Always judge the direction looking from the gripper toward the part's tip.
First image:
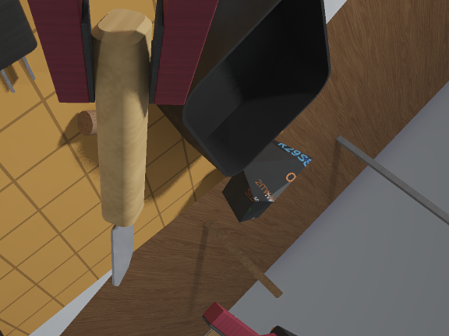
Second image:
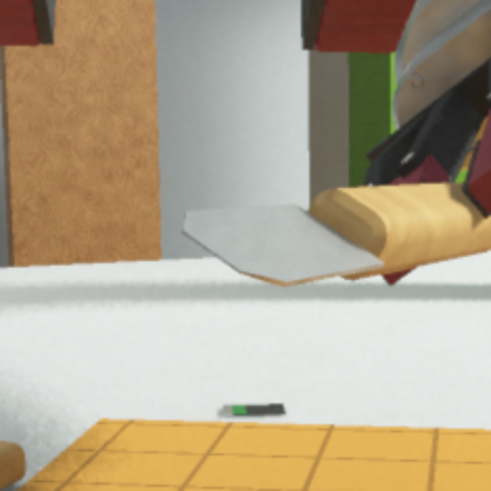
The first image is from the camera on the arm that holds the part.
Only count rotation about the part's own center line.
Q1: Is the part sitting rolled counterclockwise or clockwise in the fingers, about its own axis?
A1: Clockwise
